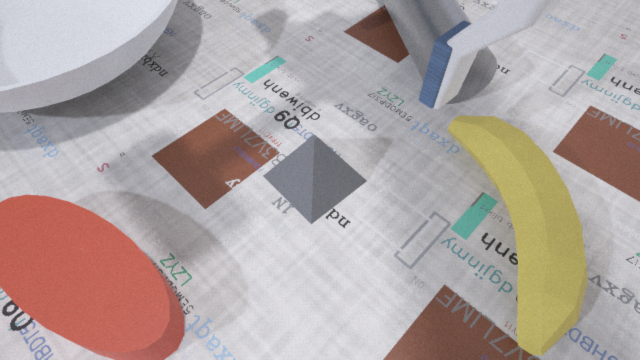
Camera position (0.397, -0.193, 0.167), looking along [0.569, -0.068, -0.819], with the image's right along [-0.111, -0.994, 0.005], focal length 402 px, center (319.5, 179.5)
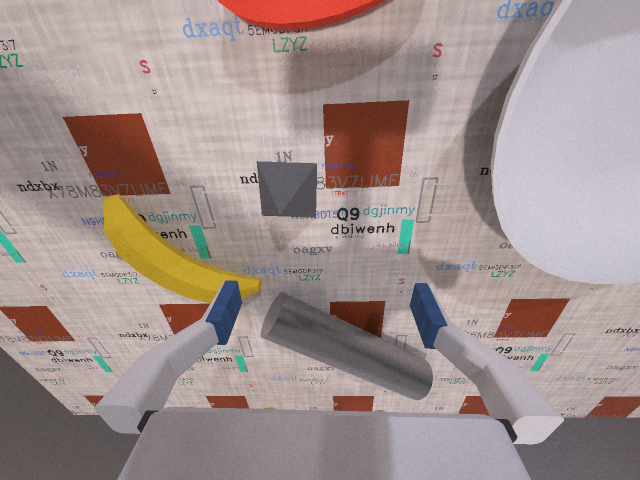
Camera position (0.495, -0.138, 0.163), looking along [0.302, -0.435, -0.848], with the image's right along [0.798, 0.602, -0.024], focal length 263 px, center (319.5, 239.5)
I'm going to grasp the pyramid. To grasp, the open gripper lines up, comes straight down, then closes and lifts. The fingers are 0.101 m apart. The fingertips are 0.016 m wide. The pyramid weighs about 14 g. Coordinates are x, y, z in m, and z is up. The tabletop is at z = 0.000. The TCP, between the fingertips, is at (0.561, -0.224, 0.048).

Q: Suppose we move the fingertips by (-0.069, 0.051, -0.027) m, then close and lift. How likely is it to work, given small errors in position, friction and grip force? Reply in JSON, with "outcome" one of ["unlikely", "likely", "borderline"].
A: {"outcome": "unlikely"}
